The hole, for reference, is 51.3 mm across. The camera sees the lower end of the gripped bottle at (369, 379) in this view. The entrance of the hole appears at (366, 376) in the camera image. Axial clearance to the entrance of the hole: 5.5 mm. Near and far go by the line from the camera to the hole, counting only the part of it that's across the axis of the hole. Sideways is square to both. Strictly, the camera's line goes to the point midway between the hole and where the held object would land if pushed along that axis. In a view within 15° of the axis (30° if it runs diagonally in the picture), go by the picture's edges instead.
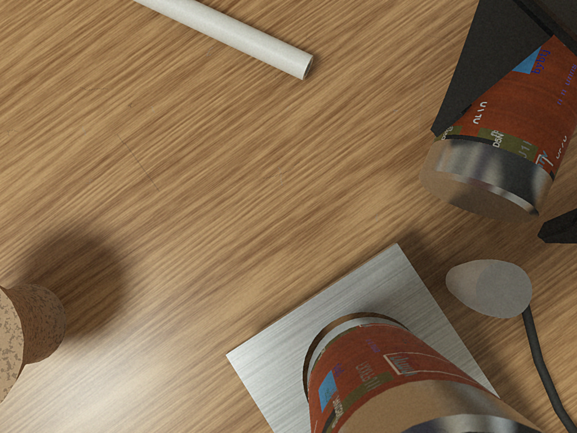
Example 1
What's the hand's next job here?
It's lined up and straight, so push it straight in.
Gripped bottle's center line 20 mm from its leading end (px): (379, 396)
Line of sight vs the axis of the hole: 18°
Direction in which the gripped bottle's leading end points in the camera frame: [0.02, 0.07, 1.00]
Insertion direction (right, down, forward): [0.01, 0.07, 1.00]
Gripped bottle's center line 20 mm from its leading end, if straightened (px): (379, 396)
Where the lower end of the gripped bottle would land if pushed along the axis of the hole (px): (367, 375)
